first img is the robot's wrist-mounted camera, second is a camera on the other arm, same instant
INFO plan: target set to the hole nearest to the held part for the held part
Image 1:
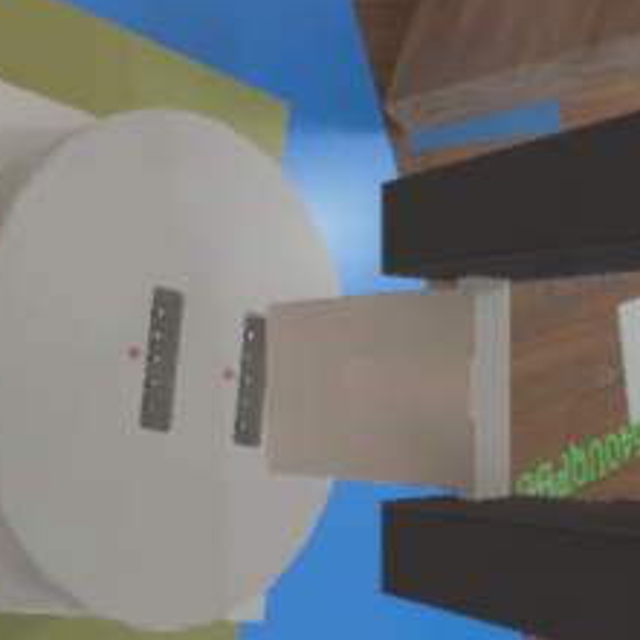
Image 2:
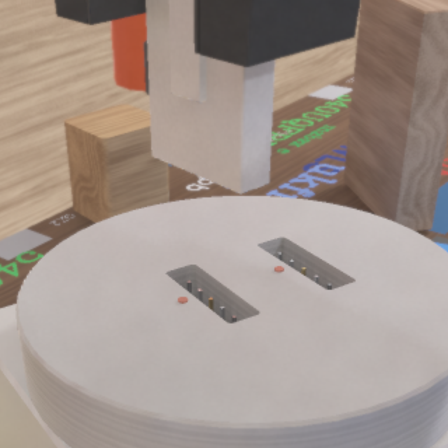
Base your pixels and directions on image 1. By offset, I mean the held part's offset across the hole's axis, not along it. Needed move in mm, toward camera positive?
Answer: -5.2 mm
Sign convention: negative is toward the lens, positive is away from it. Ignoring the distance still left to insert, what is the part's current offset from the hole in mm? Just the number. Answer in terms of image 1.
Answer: -5.2
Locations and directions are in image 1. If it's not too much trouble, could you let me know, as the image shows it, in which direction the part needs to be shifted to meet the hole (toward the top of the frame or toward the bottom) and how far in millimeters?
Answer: Toward the top of the frame, 5.0 mm
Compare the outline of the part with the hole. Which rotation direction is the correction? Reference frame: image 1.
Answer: Clockwise
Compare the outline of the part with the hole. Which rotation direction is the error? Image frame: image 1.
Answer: Counterclockwise
